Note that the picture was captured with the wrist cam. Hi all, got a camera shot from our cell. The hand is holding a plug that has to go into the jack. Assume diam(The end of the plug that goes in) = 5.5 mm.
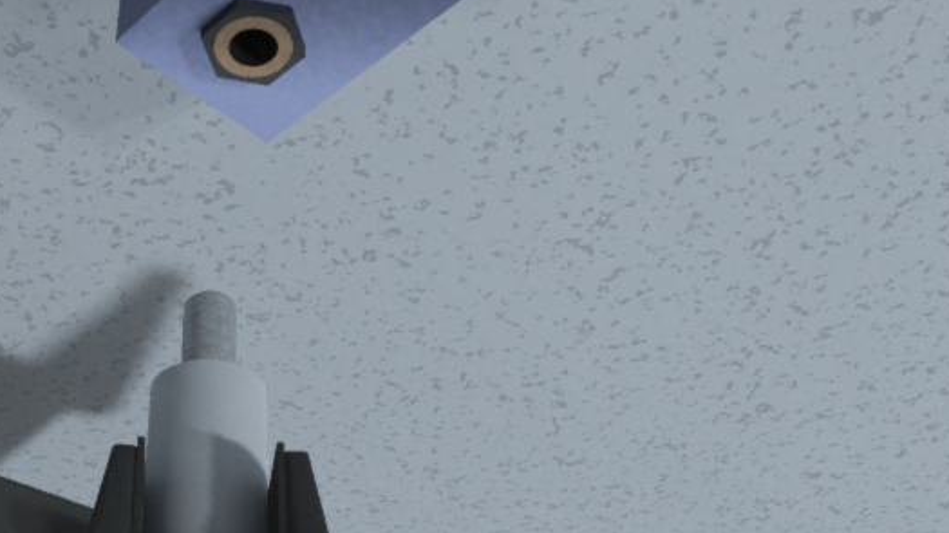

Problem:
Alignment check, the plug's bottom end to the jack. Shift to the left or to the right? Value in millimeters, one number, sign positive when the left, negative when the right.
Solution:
-4.7
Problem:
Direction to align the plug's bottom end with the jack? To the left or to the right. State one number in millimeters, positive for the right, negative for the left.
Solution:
4.7
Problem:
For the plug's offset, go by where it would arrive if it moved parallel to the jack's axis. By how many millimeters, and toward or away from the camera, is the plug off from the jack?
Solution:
3.7 mm away from the camera.
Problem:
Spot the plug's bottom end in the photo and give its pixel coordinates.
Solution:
[210, 301]
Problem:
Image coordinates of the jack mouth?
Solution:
[253, 47]
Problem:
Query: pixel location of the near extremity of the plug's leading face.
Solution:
[209, 290]
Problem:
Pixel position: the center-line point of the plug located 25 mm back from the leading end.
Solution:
[205, 524]
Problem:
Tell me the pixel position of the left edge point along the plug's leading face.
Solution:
[191, 301]
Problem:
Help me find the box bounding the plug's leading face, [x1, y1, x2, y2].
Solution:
[191, 290, 228, 312]
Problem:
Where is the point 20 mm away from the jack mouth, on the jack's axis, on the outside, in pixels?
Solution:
[254, 166]
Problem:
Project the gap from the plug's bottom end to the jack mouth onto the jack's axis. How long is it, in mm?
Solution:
35.9 mm
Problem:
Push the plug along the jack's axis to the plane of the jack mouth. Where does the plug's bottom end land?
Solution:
[215, 70]
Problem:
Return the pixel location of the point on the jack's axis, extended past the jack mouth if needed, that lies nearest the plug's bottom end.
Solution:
[255, 280]
